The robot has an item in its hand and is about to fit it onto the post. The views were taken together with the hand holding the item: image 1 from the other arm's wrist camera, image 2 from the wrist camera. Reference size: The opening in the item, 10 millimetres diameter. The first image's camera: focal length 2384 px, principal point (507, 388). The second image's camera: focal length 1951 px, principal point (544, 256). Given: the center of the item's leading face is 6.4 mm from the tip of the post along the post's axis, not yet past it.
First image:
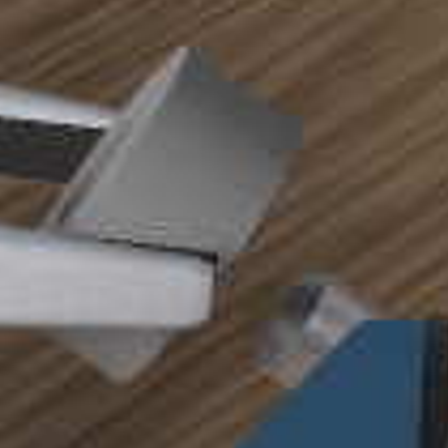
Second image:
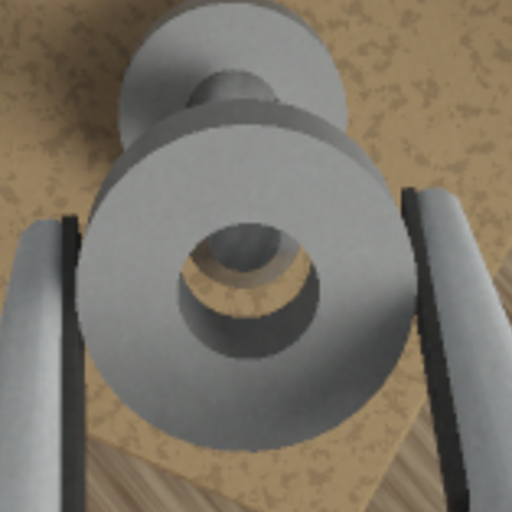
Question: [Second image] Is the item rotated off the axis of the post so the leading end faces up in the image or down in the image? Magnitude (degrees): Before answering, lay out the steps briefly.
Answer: Leading end at (245, 254)
10 mm back along its center line: (248, 289)
If it were straight, that would be at (248, 288)
The difference has a component of 1.1 px down in the image
At about 13.61 px/mm, that's 1.1 / 13.61 = 0.1 mm
Its back end leans asin(0.1 / 10) = 1° that way, so its leading end points up in the image
Answer: up, 1 degree

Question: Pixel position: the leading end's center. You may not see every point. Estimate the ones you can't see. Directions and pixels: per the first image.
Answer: (209, 256)

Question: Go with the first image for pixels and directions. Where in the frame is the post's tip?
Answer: (274, 305)

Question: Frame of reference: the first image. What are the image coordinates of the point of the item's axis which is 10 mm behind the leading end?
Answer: (102, 180)

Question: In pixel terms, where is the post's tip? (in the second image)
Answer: (244, 237)

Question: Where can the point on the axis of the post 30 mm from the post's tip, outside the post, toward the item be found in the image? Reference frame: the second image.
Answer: (253, 345)

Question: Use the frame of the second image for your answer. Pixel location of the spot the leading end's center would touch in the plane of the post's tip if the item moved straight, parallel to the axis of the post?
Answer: (244, 234)

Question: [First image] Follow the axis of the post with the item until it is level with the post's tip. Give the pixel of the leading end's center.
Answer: (276, 304)
